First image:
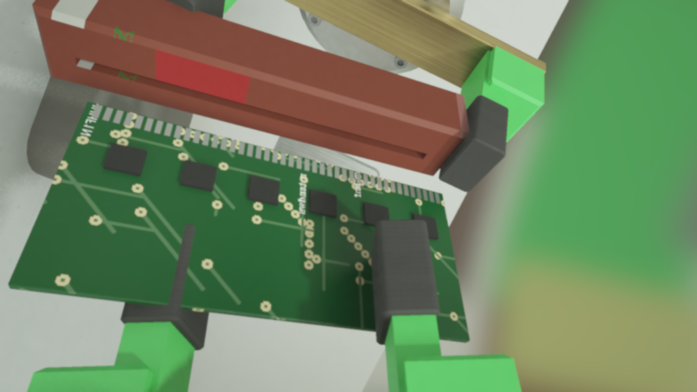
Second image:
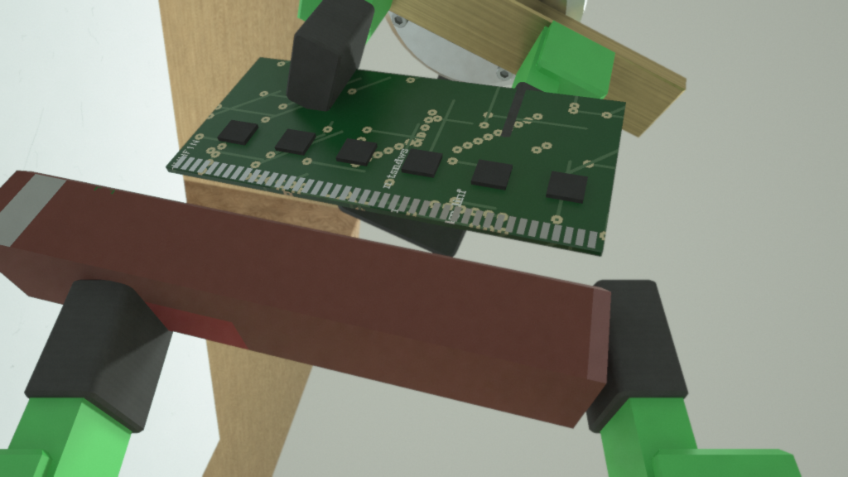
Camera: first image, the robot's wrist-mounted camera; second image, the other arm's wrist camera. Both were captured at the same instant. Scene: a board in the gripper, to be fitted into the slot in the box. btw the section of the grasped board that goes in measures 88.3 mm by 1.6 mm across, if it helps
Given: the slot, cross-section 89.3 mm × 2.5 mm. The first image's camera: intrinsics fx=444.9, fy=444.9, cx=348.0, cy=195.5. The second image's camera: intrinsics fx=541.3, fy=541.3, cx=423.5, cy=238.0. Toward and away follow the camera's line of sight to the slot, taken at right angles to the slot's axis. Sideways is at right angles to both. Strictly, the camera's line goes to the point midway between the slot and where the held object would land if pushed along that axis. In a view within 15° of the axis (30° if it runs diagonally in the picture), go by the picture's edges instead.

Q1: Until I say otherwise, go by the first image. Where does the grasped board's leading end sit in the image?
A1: (289, 155)

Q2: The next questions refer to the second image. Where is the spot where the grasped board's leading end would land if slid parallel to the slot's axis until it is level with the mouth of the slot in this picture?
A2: (340, 256)

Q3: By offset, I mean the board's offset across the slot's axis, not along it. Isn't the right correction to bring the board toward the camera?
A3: No

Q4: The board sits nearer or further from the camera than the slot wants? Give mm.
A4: Nearer, 2.8 mm.

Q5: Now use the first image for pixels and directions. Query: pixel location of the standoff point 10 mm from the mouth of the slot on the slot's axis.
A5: (261, 143)

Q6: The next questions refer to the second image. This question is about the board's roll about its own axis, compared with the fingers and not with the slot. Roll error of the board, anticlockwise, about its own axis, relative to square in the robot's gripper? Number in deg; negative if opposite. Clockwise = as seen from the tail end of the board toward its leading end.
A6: -24

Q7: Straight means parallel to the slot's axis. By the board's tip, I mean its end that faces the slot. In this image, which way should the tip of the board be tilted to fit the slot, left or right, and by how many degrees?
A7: Right, 4 degrees

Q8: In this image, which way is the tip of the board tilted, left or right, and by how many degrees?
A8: Left, 4 degrees

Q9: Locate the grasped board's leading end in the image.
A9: (360, 207)

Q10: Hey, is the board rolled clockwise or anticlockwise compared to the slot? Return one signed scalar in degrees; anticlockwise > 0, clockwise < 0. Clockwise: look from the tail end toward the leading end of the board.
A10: -5

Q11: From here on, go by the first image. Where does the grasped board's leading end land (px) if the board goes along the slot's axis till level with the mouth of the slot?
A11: (295, 121)

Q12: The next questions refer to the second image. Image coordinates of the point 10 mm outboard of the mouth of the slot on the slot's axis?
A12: (320, 206)

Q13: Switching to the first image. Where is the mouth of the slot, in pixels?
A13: (267, 113)

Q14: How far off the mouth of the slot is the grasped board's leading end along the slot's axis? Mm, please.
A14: 11.5 mm

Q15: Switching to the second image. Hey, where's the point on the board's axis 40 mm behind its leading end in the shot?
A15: (425, 82)

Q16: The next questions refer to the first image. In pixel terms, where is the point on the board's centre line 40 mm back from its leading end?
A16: (281, 314)

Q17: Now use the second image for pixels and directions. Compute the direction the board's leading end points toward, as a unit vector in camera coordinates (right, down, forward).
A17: [-0.31, 0.76, -0.58]

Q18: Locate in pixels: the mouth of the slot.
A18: (301, 249)

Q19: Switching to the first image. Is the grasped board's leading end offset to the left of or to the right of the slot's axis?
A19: right

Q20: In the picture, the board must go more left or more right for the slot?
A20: More left
